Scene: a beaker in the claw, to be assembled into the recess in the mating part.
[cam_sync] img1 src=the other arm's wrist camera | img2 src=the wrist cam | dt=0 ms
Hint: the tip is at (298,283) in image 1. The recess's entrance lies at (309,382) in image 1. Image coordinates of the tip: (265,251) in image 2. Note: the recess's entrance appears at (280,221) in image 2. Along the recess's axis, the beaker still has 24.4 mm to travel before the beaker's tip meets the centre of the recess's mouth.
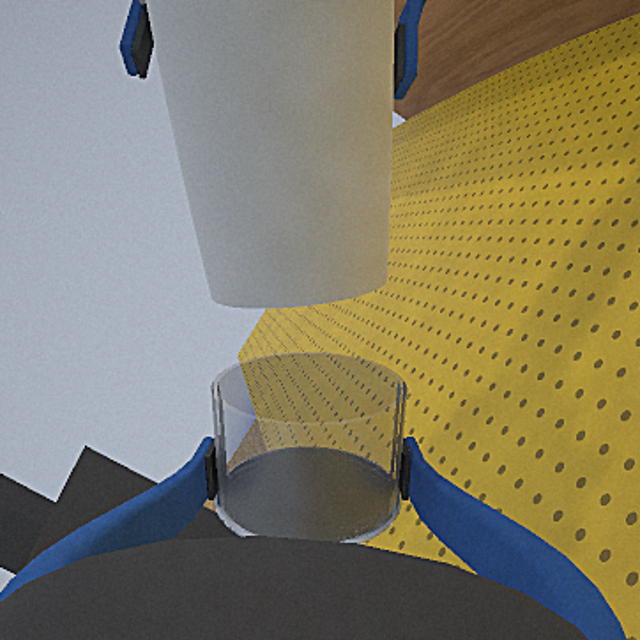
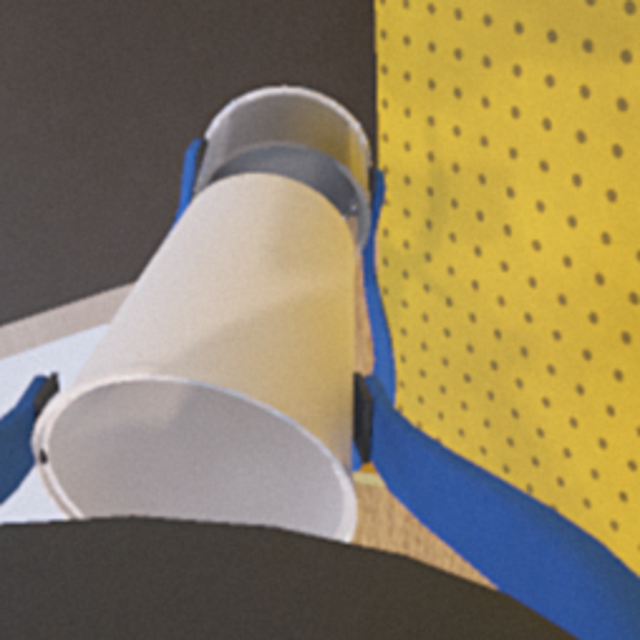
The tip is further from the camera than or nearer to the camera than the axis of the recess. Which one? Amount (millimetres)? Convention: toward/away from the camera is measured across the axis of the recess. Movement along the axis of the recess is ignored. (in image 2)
nearer, 5.9 mm
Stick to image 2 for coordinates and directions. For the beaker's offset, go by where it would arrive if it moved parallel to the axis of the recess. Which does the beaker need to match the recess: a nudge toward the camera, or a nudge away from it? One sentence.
It needs a nudge away from the camera.
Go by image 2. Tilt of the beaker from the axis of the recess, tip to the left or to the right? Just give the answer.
right
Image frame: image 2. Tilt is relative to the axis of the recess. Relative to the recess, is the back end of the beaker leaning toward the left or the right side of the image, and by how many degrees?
Toward the left side, 6 degrees
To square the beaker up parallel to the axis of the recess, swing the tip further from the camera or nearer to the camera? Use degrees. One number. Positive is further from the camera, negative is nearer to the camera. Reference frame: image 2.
1
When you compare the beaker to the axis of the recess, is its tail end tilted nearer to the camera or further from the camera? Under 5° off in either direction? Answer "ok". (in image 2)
ok
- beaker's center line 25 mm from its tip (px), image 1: (288,184)
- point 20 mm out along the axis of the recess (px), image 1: (310,306)
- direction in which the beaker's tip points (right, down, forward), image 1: [0.08, 0.87, 0.49]
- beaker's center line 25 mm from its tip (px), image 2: (246,314)
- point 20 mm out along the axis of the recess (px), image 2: (275,262)
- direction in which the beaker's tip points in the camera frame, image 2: [0.20, -0.69, 0.69]
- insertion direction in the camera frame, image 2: [0.09, -0.69, 0.72]
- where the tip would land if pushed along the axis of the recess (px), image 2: (272,201)
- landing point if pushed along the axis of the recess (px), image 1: (298,374)
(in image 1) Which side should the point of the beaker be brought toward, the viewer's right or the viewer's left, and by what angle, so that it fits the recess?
The viewer's left, 6°
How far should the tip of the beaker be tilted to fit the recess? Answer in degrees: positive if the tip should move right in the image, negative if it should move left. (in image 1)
-6°
